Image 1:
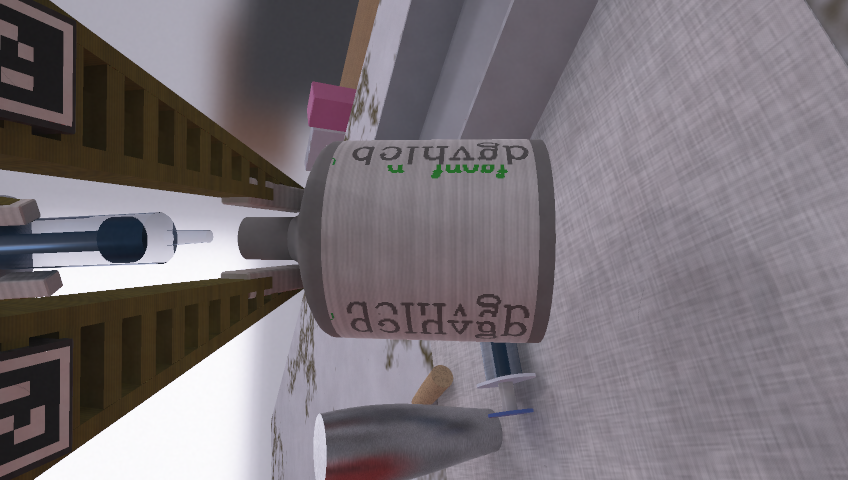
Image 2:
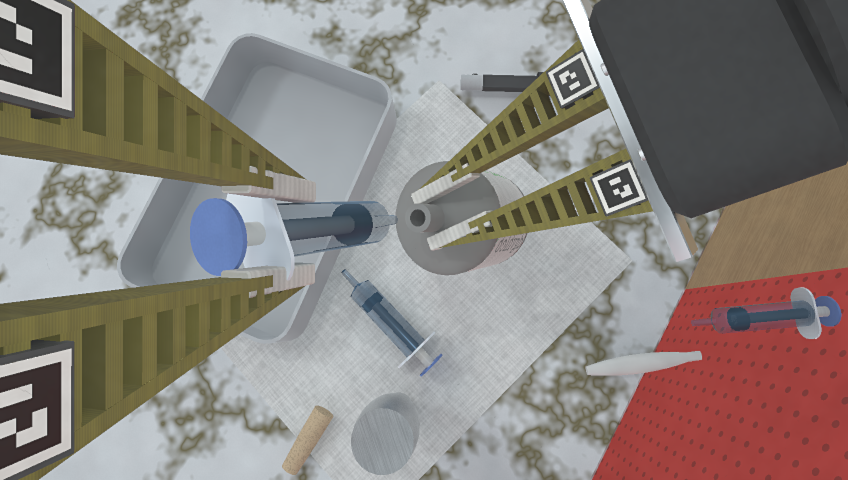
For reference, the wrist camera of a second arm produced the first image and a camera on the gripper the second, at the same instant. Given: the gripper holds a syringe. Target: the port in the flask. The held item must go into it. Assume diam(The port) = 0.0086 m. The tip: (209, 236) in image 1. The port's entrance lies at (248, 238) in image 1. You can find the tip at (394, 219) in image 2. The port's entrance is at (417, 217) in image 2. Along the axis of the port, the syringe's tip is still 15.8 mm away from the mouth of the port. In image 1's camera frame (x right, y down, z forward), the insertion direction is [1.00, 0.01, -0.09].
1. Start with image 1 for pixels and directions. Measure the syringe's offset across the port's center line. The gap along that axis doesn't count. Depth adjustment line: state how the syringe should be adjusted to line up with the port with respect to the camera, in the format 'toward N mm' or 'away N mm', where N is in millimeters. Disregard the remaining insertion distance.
toward 4.2 mm

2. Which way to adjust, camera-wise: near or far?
Near.

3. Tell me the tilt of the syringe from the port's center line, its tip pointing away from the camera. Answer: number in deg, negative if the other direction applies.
-2

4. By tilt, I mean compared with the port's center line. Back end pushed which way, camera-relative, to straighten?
Toward the camera.

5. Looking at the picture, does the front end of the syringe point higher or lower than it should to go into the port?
higher

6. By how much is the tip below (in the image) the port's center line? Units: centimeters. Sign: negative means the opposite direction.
-0.06

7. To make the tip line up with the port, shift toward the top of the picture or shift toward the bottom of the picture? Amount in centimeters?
Down, 0.06 cm
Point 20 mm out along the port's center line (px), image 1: (191, 237)
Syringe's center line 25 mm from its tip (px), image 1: (143, 238)
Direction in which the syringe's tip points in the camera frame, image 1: [0.99, -0.04, -0.11]
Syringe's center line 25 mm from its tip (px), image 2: (362, 222)
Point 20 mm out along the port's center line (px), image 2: (396, 217)
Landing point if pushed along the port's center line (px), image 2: (410, 219)
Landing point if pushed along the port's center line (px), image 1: (253, 236)

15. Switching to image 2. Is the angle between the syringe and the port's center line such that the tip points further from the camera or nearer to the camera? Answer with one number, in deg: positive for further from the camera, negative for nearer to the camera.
0

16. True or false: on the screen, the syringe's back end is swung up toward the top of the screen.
False
